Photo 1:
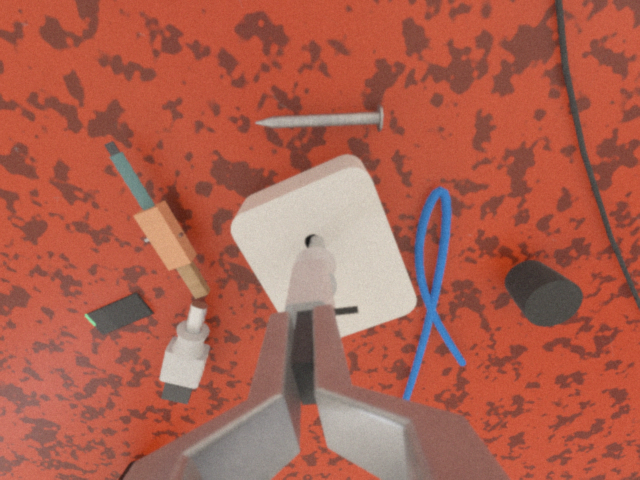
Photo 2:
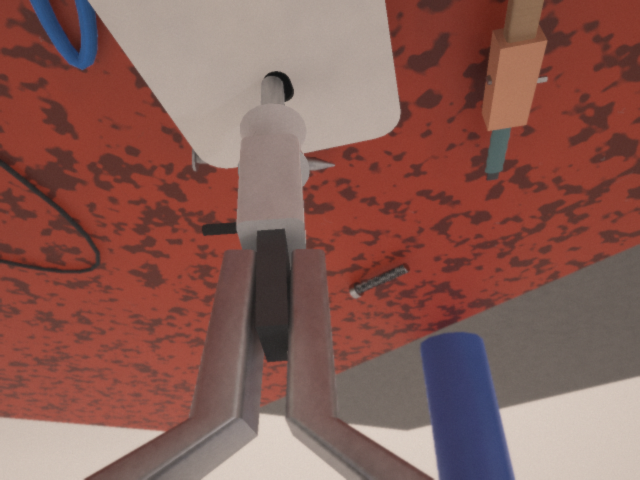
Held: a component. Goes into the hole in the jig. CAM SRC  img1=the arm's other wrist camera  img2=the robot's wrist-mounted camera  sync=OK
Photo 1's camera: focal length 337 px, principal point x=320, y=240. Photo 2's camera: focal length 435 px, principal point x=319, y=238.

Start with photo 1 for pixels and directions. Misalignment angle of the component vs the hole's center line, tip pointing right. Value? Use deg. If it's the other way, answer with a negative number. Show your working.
Tip at x=317, y=243
50 mm back along its center line: x=311, y=321
If it were straight, that would be at x=318, y=314
The difference has a component of 7.5 px left
At about 3.21 px/mm, that's 7.5 / 3.21 = 2.3 mm
Its back end leans asin(2.3 / 50) = 3° that way, so its tip points right
=> 3
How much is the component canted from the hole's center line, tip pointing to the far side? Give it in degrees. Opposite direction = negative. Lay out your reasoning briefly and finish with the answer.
If it were straight, the component would be seen about 26° from end-on
It's seen about 29° from end-on
Its back end leans 29 - 26 = 3° to the far side, so its tip points to the near side
=> -3
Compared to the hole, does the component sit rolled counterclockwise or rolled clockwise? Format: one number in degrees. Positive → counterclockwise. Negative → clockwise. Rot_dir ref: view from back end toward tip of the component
-14
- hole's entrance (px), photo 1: x=314, y=244
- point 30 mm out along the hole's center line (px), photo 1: x=313, y=280
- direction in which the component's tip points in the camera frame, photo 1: [0.03, -0.48, 0.88]
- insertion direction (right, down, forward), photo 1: [-0.01, -0.43, 0.90]
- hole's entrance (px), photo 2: x=278, y=87
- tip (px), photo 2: x=272, y=89
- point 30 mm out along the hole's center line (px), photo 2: x=274, y=169
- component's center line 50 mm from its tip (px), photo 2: x=275, y=236
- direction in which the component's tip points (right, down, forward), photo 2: [-0.07, -0.80, 0.59]
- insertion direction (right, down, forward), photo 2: [-0.02, -0.83, 0.55]
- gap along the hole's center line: 0.4 mm
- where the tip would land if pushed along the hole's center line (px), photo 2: x=272, y=88
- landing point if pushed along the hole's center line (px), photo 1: x=317, y=243
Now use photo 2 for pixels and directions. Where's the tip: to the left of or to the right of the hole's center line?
left
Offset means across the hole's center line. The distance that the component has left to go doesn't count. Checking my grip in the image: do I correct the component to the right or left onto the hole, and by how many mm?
Right, 1.6 mm
